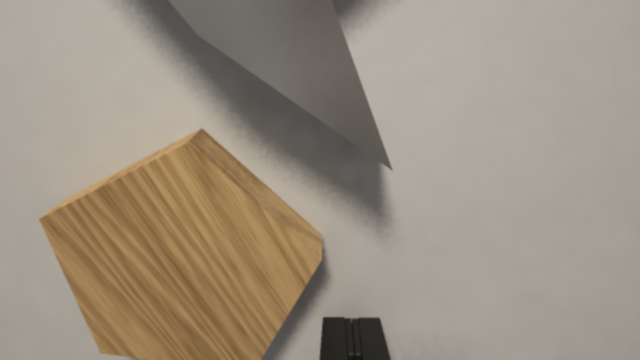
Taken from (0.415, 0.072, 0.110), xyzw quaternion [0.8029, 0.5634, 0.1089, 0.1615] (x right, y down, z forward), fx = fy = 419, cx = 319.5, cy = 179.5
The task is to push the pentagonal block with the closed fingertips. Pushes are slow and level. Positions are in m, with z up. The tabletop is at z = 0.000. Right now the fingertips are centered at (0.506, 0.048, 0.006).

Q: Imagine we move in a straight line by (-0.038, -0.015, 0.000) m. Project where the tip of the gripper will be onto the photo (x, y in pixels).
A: (261, 247)

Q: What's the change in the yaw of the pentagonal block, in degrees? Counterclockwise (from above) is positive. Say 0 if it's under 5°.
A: 24

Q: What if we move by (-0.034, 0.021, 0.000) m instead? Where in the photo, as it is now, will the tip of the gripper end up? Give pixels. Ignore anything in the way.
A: (382, 221)
